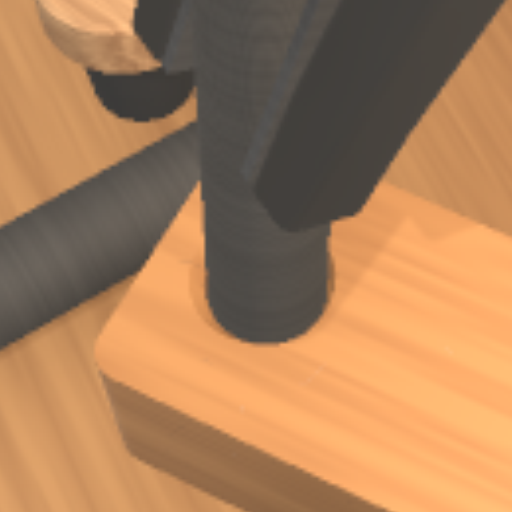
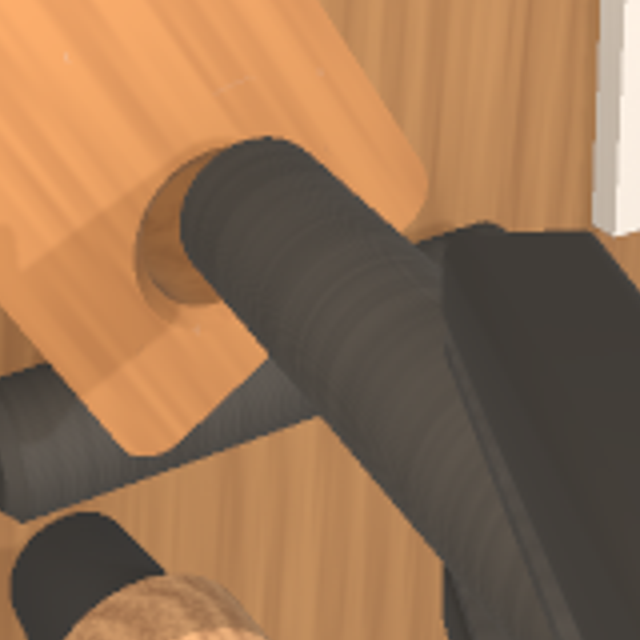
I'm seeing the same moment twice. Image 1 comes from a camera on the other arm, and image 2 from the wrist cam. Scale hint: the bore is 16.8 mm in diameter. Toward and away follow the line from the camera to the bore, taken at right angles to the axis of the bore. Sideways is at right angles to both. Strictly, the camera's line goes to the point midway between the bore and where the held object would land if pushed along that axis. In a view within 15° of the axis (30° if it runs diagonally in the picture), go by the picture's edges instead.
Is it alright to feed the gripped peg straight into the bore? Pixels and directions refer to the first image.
No. Swing the gripped peg's rear end 4° to the left and 4° nearer to the camera, pivoting on its tip. Shift the gripped peg 4.9 mm further from the camera. Then guide it straight in.
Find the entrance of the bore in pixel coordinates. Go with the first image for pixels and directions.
[262, 277]
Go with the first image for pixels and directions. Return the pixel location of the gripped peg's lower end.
[267, 300]
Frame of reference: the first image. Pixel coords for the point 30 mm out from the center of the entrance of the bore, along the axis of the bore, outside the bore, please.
[247, 167]
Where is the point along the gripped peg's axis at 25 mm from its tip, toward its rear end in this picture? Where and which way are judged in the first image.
[266, 197]
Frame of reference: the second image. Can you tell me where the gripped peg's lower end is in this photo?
[245, 203]
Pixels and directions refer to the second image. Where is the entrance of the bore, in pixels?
[222, 239]
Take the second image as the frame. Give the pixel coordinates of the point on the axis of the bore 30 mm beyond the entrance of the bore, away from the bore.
[389, 373]
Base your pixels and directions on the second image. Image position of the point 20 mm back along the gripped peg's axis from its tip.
[337, 297]
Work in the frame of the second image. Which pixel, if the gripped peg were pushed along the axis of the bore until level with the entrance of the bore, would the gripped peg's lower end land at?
[234, 195]
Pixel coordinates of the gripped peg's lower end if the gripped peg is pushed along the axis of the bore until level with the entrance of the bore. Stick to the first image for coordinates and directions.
[268, 308]
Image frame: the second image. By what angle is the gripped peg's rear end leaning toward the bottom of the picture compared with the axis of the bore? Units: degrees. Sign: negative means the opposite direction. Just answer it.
5
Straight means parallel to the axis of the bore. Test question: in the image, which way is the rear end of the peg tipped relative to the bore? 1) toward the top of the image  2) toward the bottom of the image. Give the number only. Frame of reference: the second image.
2
